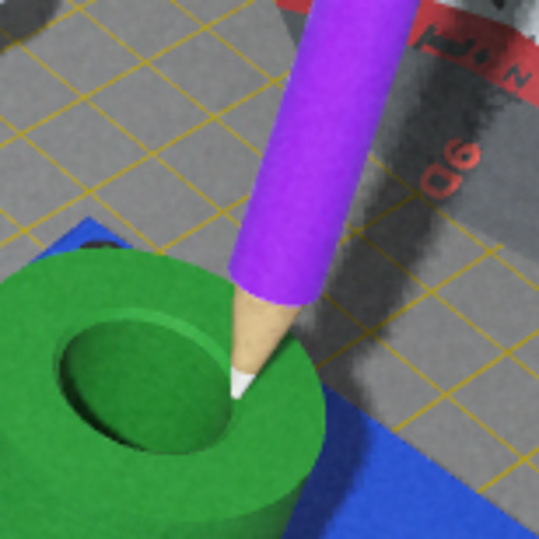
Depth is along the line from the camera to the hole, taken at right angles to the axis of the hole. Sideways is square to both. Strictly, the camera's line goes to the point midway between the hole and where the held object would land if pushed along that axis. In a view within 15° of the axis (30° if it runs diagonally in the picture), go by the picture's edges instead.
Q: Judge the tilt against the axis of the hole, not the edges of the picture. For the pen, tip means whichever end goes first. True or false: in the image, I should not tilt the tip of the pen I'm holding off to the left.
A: False

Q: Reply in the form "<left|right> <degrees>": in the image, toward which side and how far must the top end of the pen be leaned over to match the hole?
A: right 3

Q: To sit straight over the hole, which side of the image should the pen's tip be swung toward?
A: Left

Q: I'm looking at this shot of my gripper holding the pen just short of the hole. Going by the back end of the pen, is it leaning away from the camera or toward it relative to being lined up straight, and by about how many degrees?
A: Away from the camera, 11°

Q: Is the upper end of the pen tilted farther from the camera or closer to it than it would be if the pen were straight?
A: farther

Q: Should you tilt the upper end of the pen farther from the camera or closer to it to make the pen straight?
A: closer

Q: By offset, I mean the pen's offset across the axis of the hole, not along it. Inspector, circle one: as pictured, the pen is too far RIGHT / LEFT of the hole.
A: Right

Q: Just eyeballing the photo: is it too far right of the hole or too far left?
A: It's too far right.
